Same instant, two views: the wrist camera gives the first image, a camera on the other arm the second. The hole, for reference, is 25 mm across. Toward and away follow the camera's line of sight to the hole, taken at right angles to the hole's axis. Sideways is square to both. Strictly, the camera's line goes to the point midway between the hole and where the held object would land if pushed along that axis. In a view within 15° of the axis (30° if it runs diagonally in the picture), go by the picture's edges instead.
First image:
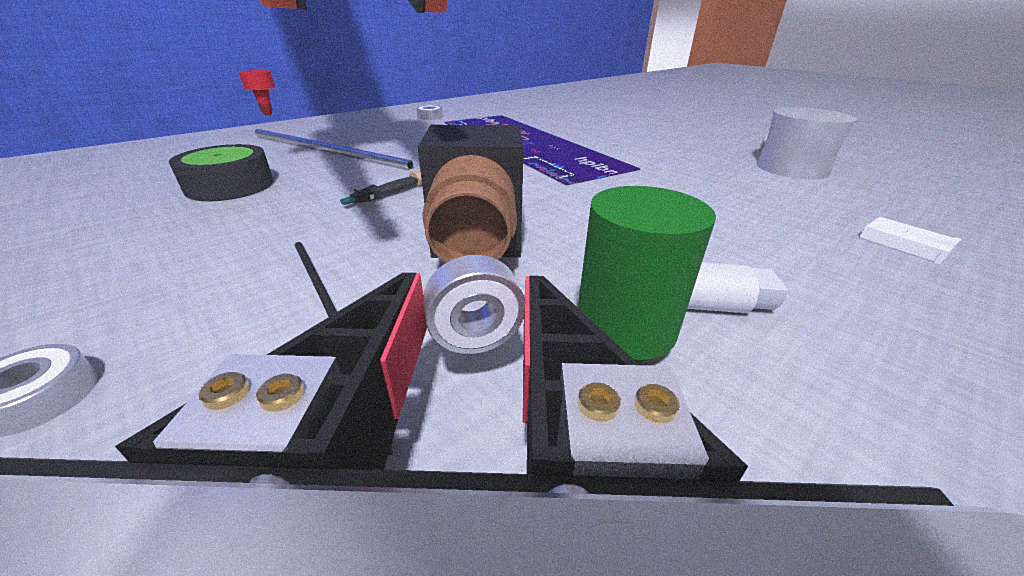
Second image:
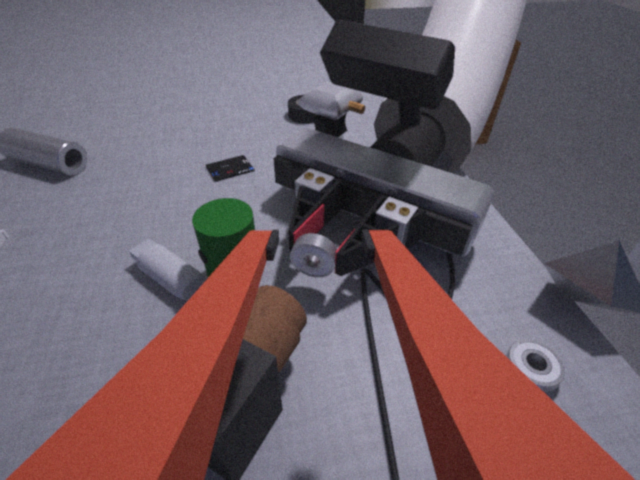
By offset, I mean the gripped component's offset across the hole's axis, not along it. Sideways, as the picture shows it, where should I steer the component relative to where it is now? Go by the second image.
Further right

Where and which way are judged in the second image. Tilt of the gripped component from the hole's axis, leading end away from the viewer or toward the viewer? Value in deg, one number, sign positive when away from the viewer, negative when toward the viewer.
-6

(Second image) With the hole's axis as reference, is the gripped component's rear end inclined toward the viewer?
no

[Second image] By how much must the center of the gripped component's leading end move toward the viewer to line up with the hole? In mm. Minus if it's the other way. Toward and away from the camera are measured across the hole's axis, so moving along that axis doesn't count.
2.3

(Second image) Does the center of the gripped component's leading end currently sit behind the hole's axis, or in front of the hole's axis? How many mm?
2.3 mm behind

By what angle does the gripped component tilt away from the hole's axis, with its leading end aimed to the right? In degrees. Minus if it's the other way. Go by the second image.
12

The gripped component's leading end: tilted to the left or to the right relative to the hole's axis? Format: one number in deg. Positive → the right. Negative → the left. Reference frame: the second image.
12
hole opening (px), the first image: [468, 233]
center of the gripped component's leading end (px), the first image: [471, 296]
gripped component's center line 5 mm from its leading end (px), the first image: [475, 308]
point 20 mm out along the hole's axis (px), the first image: [464, 266]
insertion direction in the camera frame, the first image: [-0.03, -0.57, 0.82]
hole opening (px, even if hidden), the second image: [281, 307]
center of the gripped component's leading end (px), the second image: [312, 261]
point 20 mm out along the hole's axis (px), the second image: [303, 278]
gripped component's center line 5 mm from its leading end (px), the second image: [314, 254]
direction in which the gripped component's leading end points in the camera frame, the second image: [-0.26, 0.65, -0.71]
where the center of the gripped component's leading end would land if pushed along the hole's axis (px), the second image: [276, 306]
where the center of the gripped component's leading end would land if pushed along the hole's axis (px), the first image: [476, 237]
